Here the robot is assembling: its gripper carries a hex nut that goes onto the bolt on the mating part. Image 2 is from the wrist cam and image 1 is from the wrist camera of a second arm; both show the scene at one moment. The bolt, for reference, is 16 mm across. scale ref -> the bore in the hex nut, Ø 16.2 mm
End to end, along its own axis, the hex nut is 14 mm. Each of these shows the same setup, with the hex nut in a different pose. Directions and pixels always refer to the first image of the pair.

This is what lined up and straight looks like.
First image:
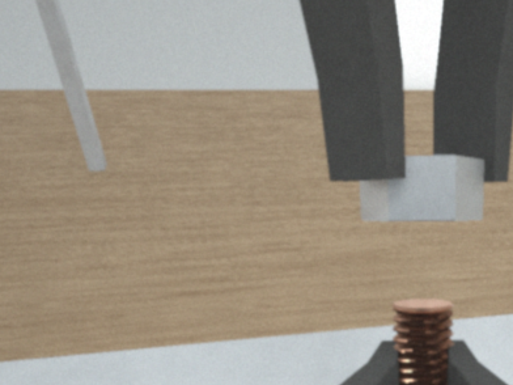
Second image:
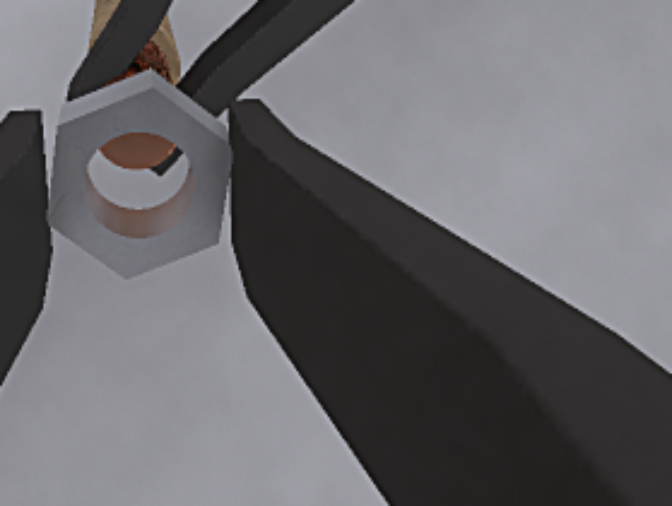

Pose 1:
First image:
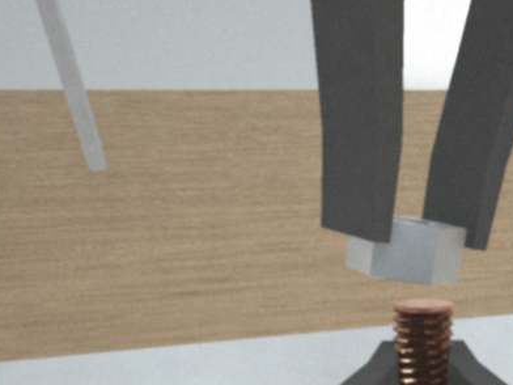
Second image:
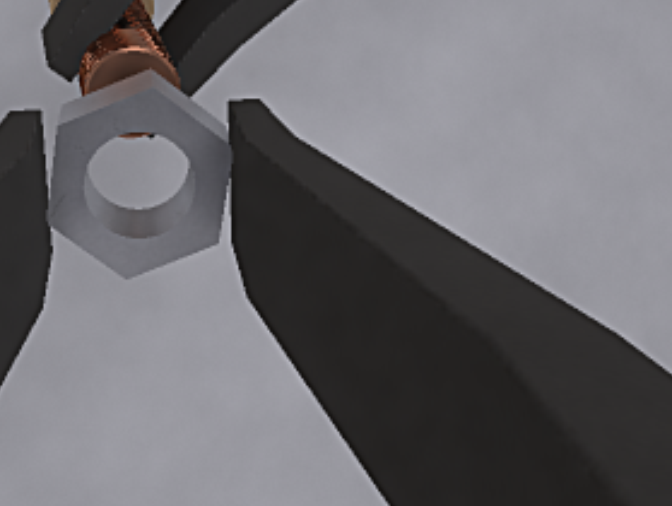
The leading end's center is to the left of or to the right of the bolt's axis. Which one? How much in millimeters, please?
5.3 mm left

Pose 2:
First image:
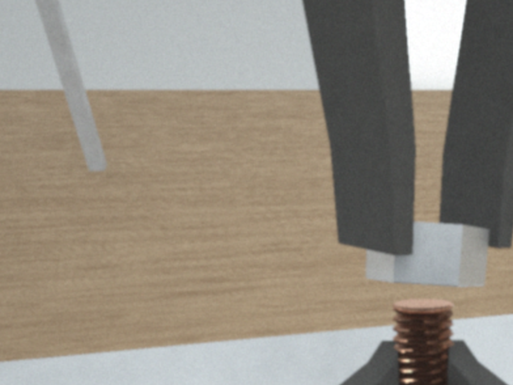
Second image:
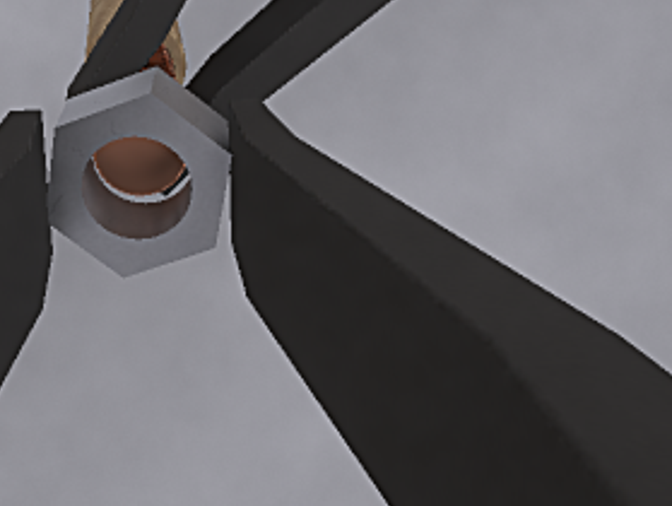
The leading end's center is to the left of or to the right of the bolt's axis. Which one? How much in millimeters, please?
0.7 mm right

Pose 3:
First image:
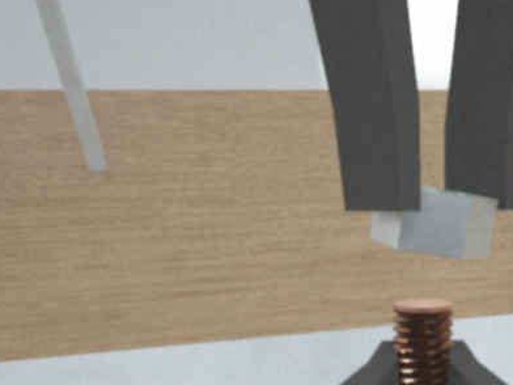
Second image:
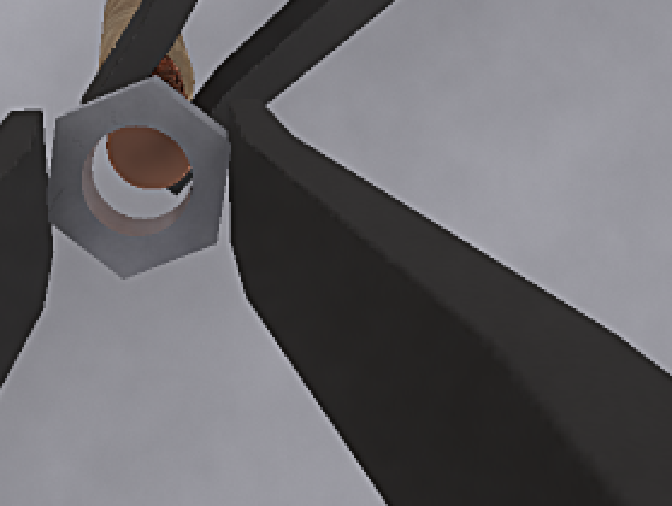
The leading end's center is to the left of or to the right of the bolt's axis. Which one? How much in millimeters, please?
1.7 mm right

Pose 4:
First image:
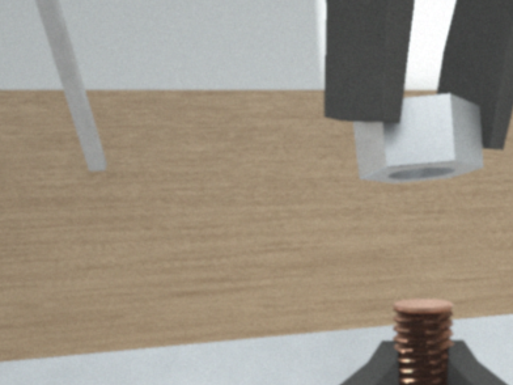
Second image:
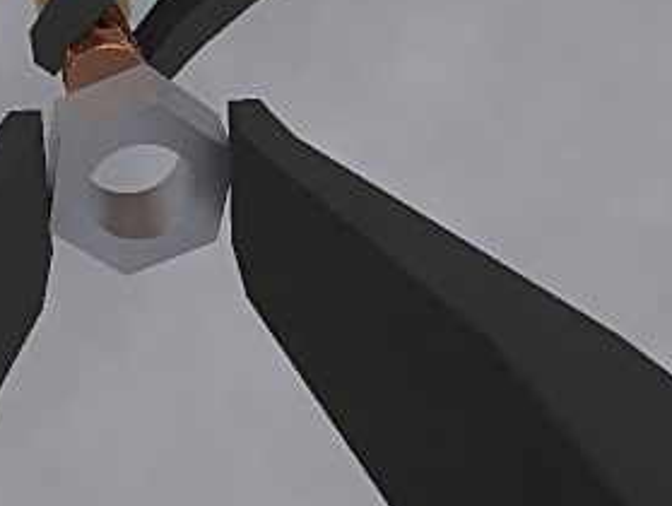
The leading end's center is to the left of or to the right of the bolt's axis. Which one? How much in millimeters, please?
0.1 mm left

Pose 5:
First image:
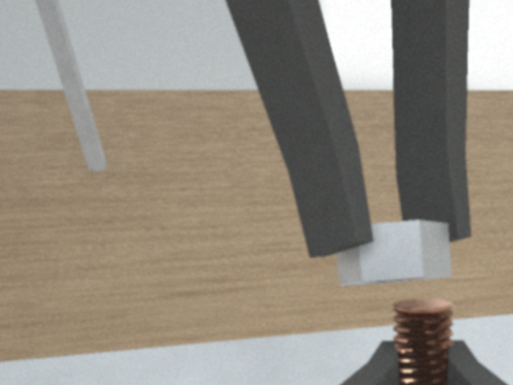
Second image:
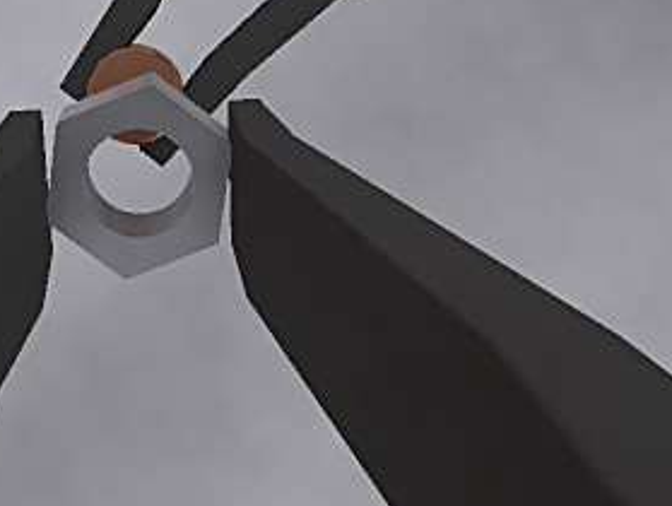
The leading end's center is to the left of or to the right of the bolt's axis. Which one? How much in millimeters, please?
6.9 mm left
